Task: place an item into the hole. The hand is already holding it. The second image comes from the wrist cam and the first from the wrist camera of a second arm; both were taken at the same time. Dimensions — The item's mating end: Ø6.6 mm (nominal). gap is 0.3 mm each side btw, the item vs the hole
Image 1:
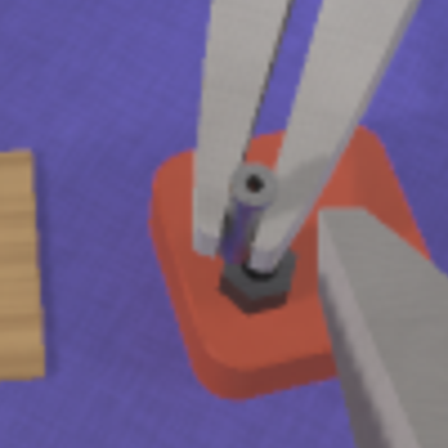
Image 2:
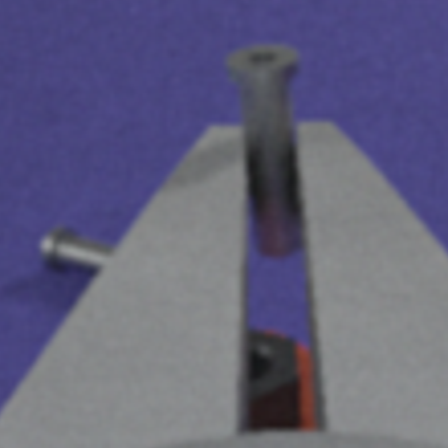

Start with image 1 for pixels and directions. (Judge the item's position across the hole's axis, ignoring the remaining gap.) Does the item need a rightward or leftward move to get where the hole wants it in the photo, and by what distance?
Rightward, 6 mm

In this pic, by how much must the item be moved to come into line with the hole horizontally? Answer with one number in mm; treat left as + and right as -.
-6 mm

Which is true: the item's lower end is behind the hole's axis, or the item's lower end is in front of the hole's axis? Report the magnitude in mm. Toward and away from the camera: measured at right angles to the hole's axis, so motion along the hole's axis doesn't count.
6 mm in front

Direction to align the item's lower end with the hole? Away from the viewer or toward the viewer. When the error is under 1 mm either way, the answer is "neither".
away

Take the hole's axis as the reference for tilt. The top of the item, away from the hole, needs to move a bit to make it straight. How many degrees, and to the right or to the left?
2° to the left

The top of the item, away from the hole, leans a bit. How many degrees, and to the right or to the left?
2° to the right
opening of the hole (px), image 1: (259, 263)
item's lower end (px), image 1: (234, 249)
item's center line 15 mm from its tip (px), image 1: (245, 213)
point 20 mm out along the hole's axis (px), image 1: (272, 217)
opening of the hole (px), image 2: (243, 361)
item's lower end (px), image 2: (279, 245)
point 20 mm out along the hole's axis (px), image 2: (234, 227)
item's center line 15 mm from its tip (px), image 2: (269, 141)
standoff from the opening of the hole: 14 mm
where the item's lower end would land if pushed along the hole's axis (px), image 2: (283, 333)
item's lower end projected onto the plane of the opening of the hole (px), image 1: (227, 280)
